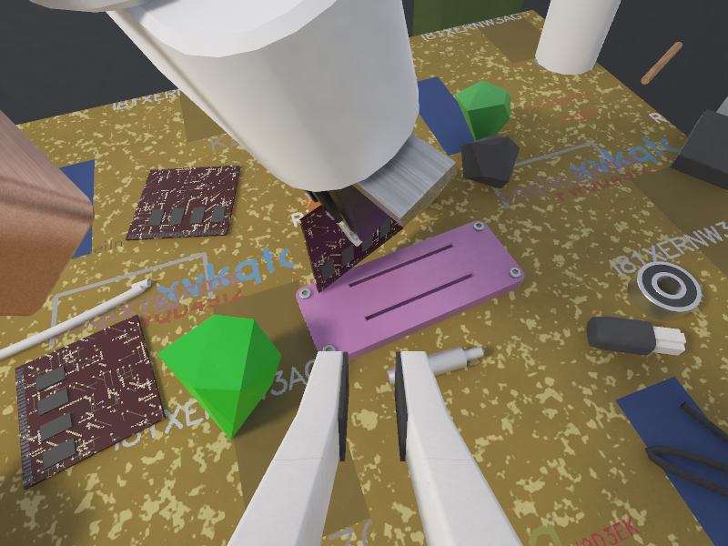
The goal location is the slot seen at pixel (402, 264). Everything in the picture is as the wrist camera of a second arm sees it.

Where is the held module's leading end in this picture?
[362, 258]
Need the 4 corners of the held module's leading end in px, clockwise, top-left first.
[319, 290], [400, 228], [401, 229], [320, 292]
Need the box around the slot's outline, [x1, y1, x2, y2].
[350, 244, 451, 285]
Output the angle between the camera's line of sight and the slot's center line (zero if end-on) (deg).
35 degrees
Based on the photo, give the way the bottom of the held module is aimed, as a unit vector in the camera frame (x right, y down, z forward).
[0.02, 0.53, 0.85]
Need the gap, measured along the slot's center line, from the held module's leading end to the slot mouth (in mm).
2 mm
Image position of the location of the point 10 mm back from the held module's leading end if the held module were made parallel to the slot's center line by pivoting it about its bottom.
[361, 248]
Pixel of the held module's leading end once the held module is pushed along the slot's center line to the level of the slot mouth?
[362, 260]
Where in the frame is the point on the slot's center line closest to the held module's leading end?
[402, 262]
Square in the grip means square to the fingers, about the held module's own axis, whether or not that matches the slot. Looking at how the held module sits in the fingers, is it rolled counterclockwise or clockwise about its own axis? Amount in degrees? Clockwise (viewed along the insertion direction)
0 degrees
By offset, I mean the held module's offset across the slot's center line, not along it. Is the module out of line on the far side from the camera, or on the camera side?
On the far side from the camera, 3 mm.
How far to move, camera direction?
3 mm toward the camera.
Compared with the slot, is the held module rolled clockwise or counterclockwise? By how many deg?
Counterclockwise, 18 degrees
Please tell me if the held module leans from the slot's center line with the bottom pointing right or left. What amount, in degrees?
Left, 1 degree
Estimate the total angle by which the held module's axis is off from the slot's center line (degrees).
3 degrees
